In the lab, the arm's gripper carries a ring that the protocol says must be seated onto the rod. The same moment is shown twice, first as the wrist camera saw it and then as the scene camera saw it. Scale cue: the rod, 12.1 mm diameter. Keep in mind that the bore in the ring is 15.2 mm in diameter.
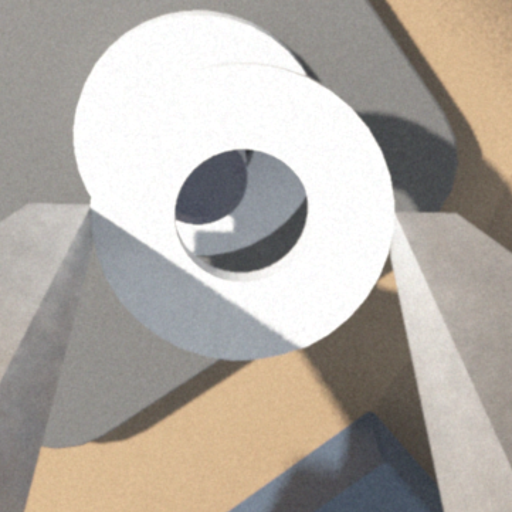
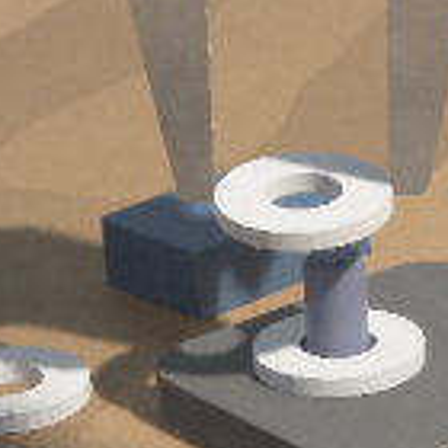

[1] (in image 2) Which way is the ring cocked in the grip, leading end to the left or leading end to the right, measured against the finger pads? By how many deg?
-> Hard to tell from this view: somewhere between 7 deg left and 28 deg right. A closer look or another angle would help.

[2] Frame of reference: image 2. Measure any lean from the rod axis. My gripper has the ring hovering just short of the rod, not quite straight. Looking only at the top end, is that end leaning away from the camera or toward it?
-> Toward the camera.

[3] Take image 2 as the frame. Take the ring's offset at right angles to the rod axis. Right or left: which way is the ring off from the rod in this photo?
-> It's off to the left.

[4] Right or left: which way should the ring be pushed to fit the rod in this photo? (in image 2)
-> It should be pushed to the right.
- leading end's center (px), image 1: (241, 208)
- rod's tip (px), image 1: (197, 182)
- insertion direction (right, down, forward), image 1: [-0.02, -0.32, 0.95]
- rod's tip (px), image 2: (333, 251)
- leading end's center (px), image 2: (304, 210)
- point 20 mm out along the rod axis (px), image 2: (327, 152)
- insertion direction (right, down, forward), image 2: [0.04, 0.88, 0.46]
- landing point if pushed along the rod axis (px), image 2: (306, 252)
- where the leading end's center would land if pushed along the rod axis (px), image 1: (239, 184)

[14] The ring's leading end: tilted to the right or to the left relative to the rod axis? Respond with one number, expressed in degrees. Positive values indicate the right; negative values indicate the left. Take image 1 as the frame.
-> -1
